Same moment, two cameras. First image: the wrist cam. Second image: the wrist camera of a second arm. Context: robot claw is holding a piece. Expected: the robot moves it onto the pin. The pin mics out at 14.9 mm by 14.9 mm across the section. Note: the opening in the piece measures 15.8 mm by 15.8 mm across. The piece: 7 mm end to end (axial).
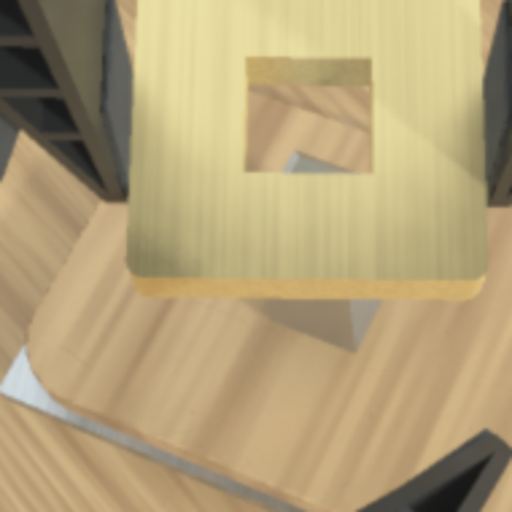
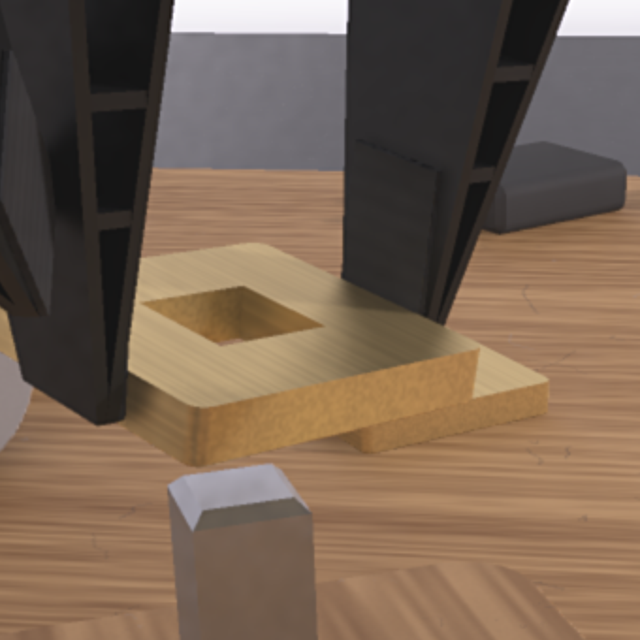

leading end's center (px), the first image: (308, 140)
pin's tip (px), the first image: (318, 203)
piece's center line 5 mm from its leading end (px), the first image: (308, 122)
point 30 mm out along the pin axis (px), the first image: (300, 72)
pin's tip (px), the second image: (237, 486)
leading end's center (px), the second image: (228, 369)
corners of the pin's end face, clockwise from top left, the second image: (182, 475), (270, 463), (294, 497), (202, 510)
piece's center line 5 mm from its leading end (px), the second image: (231, 330)
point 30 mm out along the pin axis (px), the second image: (222, 249)
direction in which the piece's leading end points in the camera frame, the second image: [-0.12, 0.88, 0.45]
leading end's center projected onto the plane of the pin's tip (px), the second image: (235, 486)
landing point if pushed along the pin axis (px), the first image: (317, 201)
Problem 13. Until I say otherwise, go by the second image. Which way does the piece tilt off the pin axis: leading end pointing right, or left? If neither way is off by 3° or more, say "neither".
left
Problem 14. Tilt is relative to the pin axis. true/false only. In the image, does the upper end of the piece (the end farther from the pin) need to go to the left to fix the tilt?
true
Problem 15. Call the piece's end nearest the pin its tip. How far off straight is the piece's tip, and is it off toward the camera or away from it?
2°, away from the camera
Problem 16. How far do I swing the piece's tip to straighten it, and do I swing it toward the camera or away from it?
2°, toward the camera
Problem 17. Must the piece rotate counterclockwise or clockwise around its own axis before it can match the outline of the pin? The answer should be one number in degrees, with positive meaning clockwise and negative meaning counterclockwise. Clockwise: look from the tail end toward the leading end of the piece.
25
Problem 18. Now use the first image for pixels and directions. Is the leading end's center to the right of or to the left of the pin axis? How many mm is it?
left, 0.2 mm
